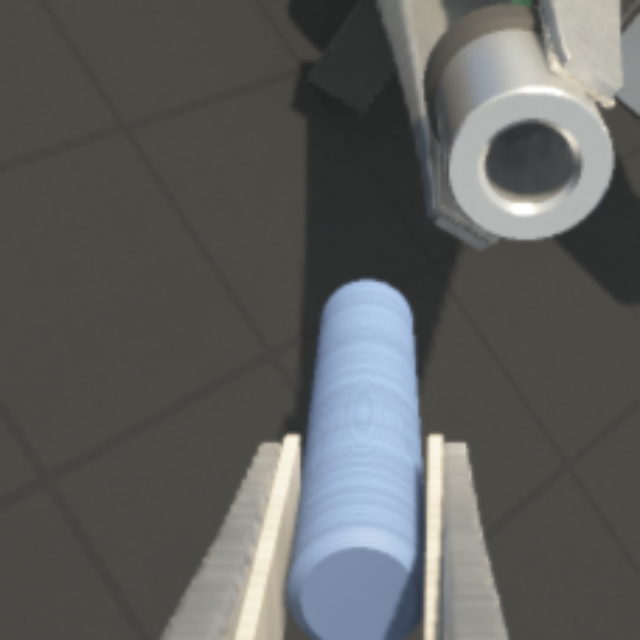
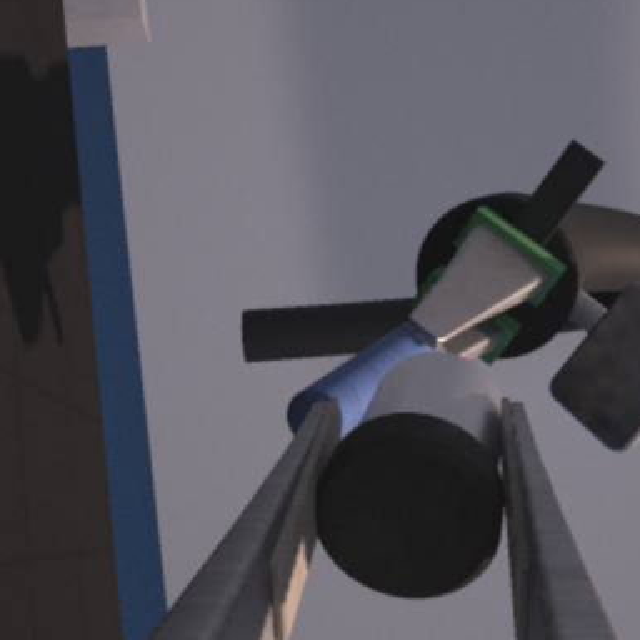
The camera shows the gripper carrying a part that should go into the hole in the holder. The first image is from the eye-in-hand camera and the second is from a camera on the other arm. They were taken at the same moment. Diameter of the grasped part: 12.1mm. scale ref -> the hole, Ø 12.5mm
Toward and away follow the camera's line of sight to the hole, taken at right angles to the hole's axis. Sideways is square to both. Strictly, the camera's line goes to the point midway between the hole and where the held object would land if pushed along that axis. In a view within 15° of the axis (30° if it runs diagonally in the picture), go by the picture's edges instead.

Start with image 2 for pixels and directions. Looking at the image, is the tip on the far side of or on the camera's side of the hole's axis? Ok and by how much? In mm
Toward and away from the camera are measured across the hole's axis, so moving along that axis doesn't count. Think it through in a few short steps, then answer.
Image 2: tip at (311, 421), hole at (439, 411)
Image 1: tip at (366, 320), hole at (530, 167)
Let g be the gap along the axis, d the offset away from image 2's camera, and s the offset to the right in image 2
s ≈ -20.4 mm
In image 2 it looks -8.9 mm out along the axis: 0.48 g - 0.87 d - 0.14 s = -8.9
In image 1 it looks -26.8 mm across the axis (right is positive): -0.89 d + 0.45 s = -26.8
Solving: g = 11.4 mm, d = 19.8 mm
Answer: far side, 19.8 mm

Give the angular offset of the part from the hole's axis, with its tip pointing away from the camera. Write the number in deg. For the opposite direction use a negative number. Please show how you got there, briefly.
Tip at (311, 421)
50 mm back along its center line: (399, 354)
If it were straight, that would be at (370, 327)
The difference has a component of 9.8 px away from the camera
At about 3.54 px/mm, that's 9.8 / 3.54 = 2.8 mm
Its rear end leans asin(2.8 / 50) = 3° that way, so its tip points towards the camera
Answer: -3
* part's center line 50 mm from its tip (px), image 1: (361, 498)
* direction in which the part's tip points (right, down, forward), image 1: [-0.06, -0.26, 0.96]
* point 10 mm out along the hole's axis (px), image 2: (446, 386)
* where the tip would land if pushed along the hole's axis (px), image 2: (293, 450)
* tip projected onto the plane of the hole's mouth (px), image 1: (365, 278)

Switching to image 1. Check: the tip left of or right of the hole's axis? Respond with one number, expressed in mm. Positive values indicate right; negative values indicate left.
-25.0
